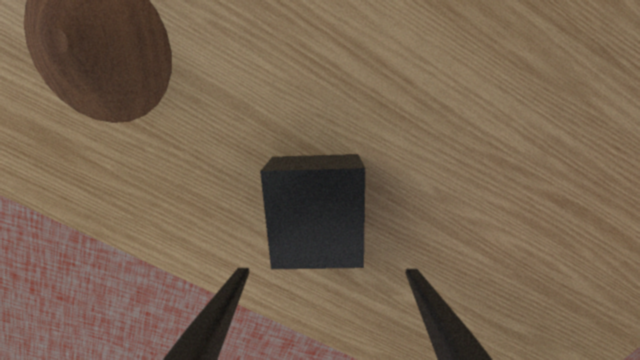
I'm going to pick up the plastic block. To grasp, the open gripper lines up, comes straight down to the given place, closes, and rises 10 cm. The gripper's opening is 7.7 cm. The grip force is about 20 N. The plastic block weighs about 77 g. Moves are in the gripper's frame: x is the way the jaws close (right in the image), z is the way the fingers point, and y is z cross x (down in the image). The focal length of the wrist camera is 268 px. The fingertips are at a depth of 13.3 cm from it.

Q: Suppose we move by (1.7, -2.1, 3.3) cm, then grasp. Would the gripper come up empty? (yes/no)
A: yes

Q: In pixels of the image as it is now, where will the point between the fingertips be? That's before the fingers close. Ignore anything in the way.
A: (356, 204)

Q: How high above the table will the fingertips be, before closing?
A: 0.8 cm

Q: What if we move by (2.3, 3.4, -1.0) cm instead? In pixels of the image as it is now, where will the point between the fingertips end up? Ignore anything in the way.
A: (373, 342)

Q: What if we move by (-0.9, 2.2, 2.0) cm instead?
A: (311, 280)
